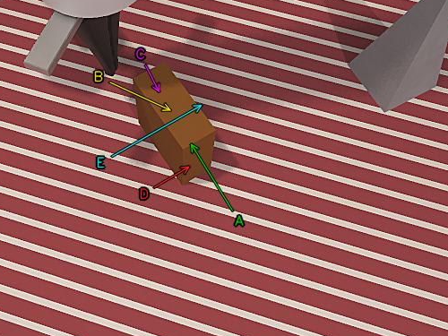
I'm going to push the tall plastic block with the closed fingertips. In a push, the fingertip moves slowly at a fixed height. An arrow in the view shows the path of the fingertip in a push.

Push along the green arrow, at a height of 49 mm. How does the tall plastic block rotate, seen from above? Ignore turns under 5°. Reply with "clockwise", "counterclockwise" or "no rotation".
no rotation
